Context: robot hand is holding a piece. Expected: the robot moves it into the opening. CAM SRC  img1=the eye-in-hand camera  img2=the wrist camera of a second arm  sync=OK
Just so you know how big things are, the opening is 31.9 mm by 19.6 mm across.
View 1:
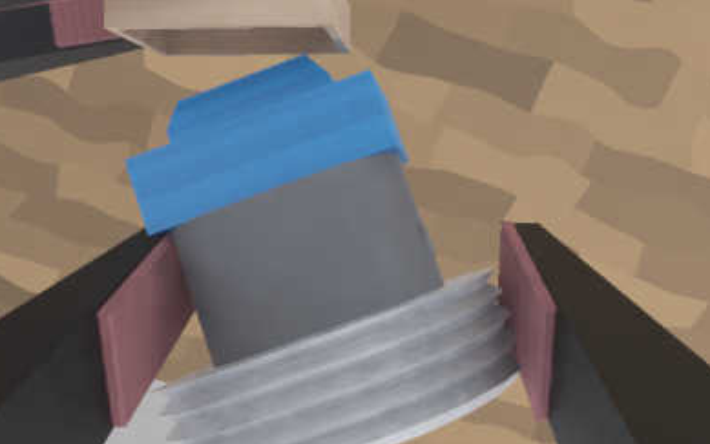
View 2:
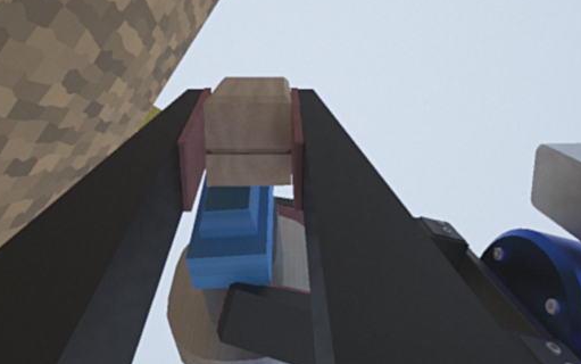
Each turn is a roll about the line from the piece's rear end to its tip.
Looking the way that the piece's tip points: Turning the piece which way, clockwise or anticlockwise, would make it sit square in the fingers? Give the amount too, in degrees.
7 degrees clockwise
